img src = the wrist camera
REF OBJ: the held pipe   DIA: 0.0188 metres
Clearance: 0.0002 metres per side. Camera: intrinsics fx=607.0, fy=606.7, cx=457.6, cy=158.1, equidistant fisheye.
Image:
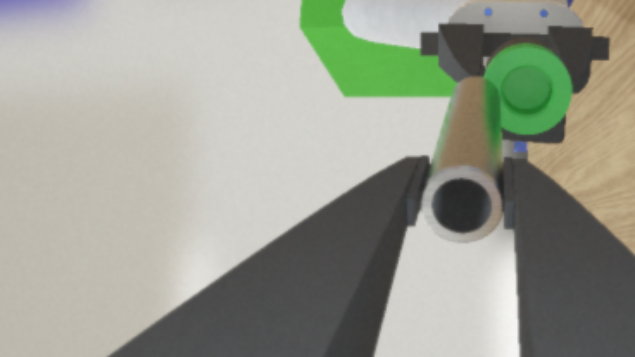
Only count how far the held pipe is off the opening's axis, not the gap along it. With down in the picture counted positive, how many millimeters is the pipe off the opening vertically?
2.1 mm
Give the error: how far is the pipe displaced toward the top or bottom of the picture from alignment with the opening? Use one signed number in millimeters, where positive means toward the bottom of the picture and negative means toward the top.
+2.1 mm
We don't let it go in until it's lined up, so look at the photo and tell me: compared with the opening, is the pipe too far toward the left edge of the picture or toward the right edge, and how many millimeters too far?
Toward the left edge, 20.1 mm
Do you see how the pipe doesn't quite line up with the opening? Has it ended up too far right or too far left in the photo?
It's ended up too far left.
